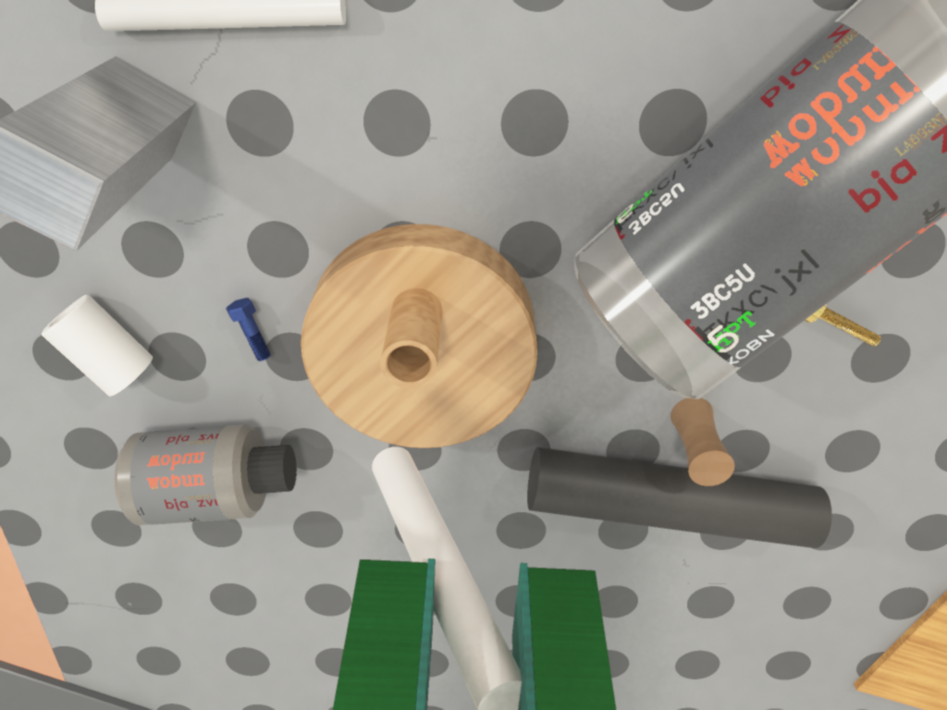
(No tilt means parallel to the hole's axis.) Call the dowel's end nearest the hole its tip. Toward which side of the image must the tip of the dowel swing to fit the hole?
Right
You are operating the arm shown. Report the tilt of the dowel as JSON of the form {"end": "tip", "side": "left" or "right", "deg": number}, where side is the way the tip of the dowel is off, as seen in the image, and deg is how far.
{"end": "tip", "side": "left", "deg": 22}
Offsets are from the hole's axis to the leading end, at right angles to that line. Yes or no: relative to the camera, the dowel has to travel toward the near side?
No
